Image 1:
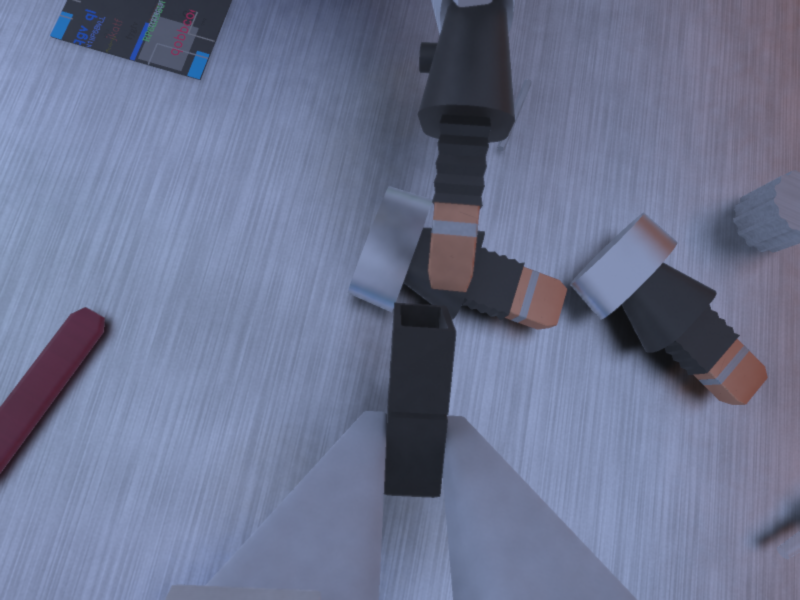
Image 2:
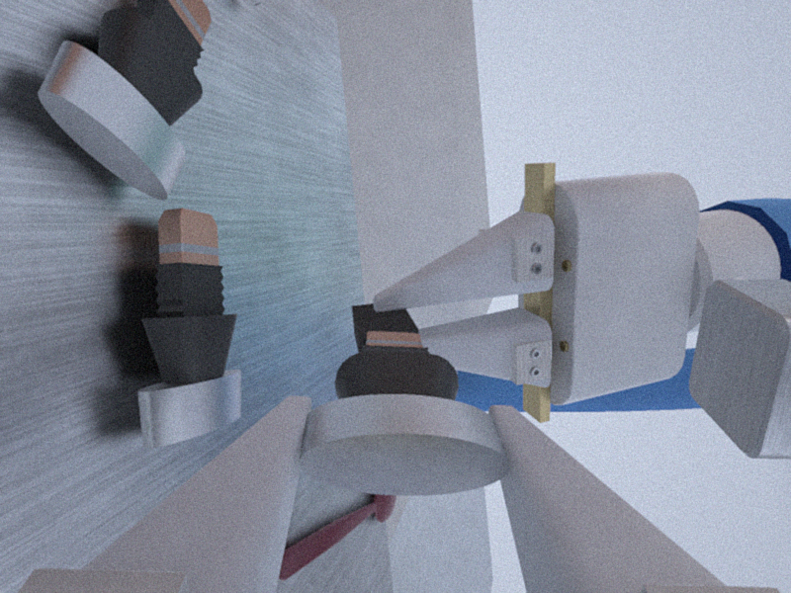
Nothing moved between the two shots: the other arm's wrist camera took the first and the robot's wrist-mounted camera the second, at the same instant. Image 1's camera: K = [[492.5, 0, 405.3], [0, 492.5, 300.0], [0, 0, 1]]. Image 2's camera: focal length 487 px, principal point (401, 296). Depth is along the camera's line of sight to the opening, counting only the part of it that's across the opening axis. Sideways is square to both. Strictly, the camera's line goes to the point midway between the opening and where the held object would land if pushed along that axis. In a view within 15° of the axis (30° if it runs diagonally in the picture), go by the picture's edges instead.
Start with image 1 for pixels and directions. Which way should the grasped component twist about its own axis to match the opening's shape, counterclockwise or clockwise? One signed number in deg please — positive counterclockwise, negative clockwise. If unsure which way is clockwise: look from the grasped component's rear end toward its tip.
8
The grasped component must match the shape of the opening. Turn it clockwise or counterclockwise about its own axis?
Counterclockwise
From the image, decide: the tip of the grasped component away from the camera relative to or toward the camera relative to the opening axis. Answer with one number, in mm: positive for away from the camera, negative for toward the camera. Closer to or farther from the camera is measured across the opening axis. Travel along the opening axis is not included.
0.4
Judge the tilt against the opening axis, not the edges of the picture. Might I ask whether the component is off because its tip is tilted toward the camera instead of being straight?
Yes
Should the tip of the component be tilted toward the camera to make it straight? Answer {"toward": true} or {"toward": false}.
{"toward": false}
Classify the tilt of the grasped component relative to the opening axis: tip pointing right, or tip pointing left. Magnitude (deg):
Left, 1 deg
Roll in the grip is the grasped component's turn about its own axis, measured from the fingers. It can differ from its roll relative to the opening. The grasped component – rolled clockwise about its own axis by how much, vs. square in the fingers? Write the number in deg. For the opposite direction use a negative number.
0
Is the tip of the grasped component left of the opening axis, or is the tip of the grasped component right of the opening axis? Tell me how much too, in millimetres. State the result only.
Right, 5.1 mm
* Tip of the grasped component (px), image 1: (449, 287)
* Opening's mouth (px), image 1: (422, 315)
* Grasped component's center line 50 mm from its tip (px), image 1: (474, 35)
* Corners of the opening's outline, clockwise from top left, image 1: (400, 304), (440, 307), (448, 329), (401, 326)
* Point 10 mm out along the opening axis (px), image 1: (426, 269)
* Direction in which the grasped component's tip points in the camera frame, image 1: [-0.09, 0.99, 0.13]
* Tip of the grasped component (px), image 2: (392, 342)
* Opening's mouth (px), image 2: (390, 349)
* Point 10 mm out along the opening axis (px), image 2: (394, 361)
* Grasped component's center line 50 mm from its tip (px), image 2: (400, 418)
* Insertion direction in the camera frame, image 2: [-0.17, -0.26, 0.95]
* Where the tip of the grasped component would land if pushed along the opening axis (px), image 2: (389, 335)
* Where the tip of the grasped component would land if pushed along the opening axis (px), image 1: (446, 317)
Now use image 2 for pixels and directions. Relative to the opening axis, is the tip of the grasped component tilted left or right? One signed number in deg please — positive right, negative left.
6
